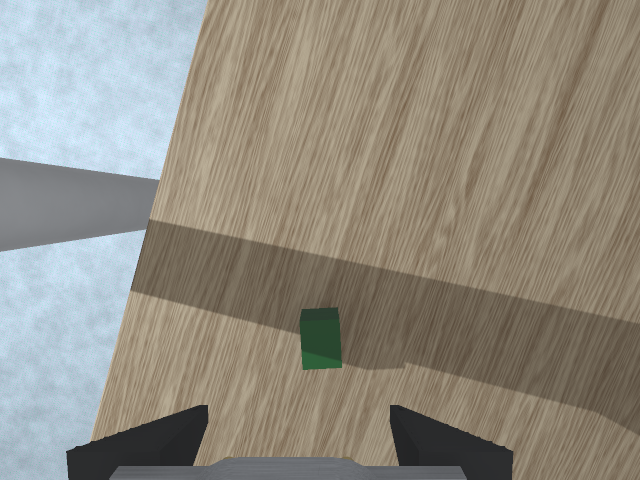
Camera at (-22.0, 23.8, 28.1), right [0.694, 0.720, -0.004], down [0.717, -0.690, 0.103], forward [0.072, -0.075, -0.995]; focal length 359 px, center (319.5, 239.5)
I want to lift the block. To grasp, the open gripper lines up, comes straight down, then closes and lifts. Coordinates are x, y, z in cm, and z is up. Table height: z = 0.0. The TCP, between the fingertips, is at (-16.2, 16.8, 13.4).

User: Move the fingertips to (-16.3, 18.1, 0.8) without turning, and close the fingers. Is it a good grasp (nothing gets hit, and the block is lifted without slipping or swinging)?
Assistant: Yes

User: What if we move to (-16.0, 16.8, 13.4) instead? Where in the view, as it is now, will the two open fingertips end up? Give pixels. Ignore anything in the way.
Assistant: (211, 416) and (392, 416)

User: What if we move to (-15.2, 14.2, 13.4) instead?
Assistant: (182, 465) and (360, 465)

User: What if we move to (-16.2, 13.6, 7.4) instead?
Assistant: (203, 389) and (333, 389)

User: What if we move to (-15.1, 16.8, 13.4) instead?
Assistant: (225, 430) and (406, 430)
